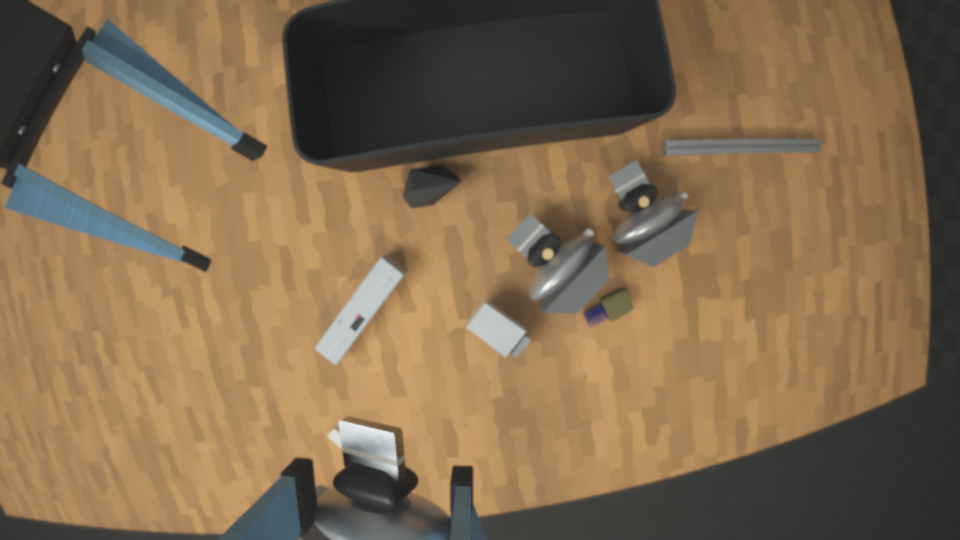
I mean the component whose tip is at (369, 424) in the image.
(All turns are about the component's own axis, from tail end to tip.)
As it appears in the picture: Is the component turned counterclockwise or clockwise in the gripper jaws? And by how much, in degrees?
Clockwise, 24 degrees
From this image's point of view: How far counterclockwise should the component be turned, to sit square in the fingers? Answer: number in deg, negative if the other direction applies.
24
